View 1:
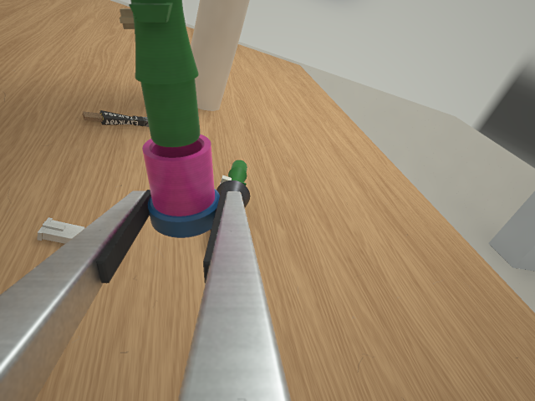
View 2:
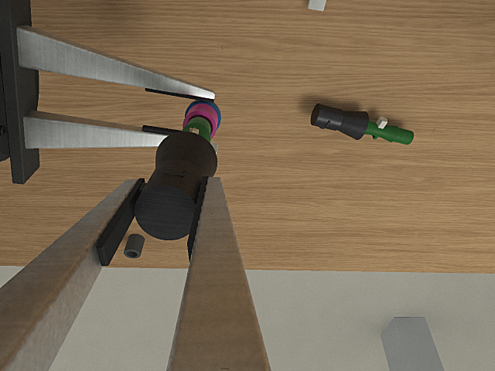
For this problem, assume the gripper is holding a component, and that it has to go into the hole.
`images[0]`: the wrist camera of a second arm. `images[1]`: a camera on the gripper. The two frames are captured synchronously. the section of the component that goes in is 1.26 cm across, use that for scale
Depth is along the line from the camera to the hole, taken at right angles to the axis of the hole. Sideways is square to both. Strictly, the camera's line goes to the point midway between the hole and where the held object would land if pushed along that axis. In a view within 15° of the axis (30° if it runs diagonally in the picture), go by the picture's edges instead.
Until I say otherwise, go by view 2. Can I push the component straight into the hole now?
Yes. It's lined up and straight, so slide it straight in.
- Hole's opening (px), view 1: [177, 145]
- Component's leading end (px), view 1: [176, 137]
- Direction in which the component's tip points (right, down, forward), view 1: [-0.01, 0.82, 0.57]
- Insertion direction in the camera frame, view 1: [-0.02, 0.83, 0.56]
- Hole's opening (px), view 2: [199, 127]
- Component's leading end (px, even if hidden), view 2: [199, 128]
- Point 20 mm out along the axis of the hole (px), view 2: [195, 139]
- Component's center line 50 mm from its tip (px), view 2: [185, 164]
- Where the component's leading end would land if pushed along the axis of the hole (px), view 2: [199, 127]
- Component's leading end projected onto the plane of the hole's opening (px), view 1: [177, 145]
